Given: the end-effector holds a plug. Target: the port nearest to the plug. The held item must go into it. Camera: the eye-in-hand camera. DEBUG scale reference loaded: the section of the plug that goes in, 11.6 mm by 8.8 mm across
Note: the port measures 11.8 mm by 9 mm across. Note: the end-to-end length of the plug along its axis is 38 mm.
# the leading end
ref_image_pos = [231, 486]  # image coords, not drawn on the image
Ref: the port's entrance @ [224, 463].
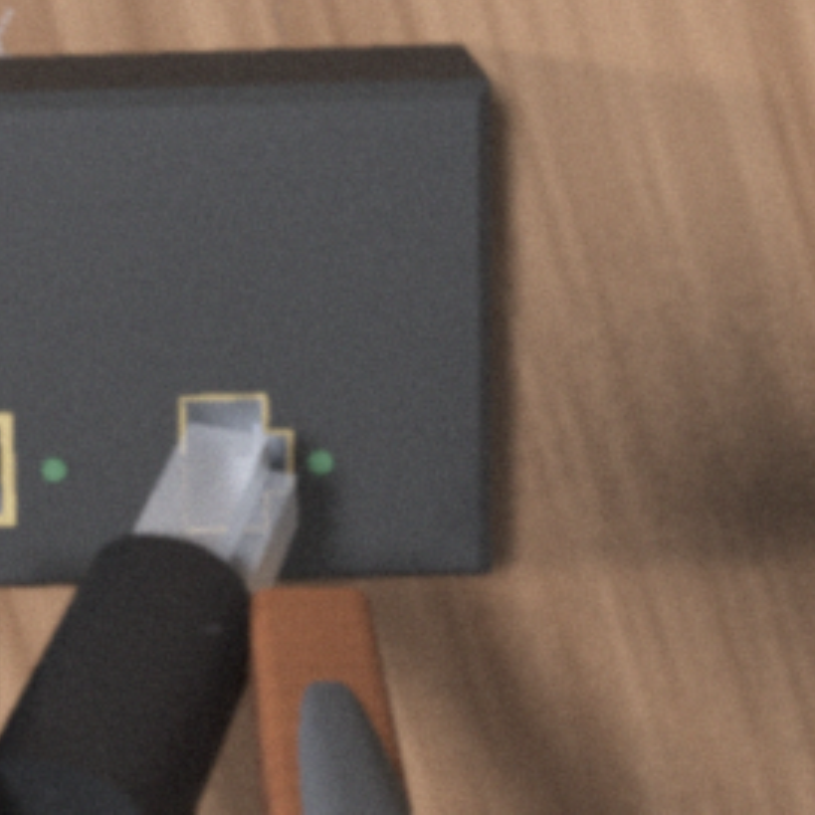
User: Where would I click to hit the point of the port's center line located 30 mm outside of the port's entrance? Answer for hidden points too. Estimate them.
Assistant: [244, 630]
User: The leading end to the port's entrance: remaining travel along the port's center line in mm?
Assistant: 13 mm
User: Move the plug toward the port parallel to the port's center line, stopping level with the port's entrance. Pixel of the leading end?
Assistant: [223, 422]
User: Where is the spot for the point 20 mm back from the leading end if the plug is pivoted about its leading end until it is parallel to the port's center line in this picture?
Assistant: [246, 603]
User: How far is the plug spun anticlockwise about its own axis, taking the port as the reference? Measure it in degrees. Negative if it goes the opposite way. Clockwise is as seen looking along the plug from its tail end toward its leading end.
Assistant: -2
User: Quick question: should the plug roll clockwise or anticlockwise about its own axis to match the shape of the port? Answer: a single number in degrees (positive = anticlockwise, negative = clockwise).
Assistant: 2
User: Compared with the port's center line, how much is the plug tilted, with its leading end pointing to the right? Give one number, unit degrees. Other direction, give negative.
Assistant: 21
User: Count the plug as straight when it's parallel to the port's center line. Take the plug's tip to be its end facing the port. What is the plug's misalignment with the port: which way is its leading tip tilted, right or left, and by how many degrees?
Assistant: Right, 21 degrees
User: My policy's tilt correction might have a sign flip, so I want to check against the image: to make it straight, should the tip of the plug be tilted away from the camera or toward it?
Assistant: The tip should be tilted away from the camera.
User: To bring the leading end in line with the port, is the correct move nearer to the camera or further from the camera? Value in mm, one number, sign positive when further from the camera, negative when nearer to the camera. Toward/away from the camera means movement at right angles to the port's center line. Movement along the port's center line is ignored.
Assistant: 4
